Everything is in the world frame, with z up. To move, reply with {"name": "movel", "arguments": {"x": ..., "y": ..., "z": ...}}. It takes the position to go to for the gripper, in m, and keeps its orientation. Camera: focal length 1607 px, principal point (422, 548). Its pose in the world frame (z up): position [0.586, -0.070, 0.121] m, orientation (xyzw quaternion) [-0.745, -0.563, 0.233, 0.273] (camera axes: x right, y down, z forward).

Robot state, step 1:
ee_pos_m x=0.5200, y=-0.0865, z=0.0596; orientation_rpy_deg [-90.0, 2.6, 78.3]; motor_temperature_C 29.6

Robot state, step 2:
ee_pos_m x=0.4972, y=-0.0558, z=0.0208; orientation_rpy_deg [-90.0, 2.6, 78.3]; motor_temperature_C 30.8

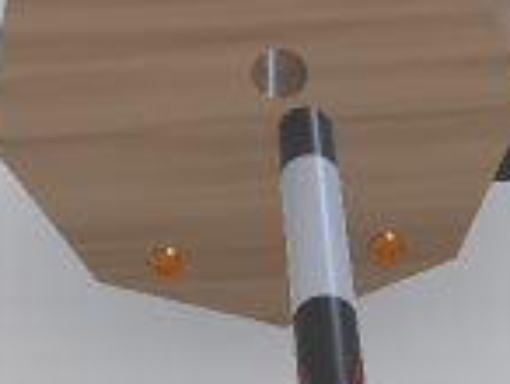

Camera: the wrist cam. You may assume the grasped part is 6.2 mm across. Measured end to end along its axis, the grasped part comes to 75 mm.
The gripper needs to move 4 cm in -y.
{"name": "movel", "arguments": {"x": 0.4972, "y": -0.0958, "z": 0.0208}}

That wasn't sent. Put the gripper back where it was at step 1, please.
{"name": "movel", "arguments": {"x": 0.5200, "y": -0.0865, "z": 0.0596}}

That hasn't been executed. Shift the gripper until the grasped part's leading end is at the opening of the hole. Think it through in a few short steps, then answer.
Now at x=0.4972, y=-0.0558, z=0.0208
Move by x=-0.0110, y=-0.0005, z=0.0005
x: 0.4972 - 0.0110 = 0.4862
y: -0.0558 - 0.0005 = -0.0563
z: 0.0208 + 0.0005 = 0.0213
Final answer: {"name": "movel", "arguments": {"x": 0.4862, "y": -0.0563, "z": 0.0213}}
